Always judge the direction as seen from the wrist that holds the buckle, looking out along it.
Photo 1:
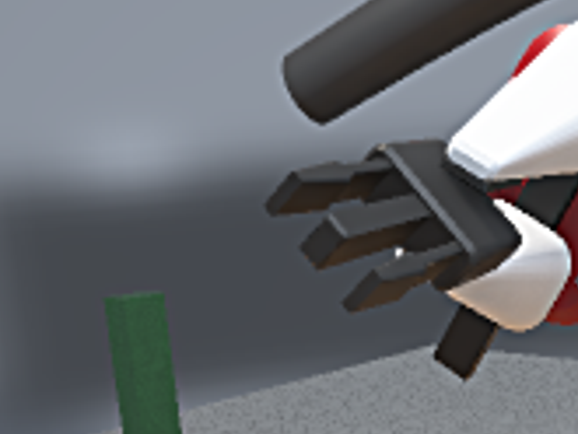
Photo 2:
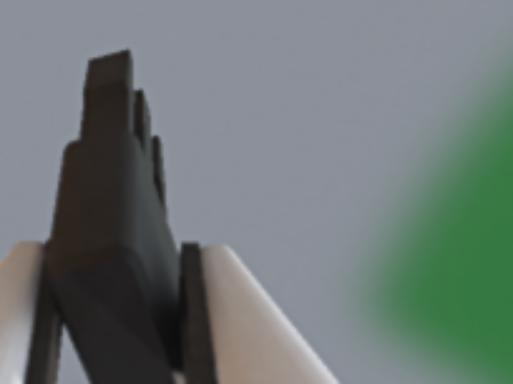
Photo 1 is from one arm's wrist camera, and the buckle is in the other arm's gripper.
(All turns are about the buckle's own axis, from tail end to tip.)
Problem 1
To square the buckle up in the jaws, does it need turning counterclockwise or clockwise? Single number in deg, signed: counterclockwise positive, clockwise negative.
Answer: -18

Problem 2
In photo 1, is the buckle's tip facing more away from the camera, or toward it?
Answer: toward

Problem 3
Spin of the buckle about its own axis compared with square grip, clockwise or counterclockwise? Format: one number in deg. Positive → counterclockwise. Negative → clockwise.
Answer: 18
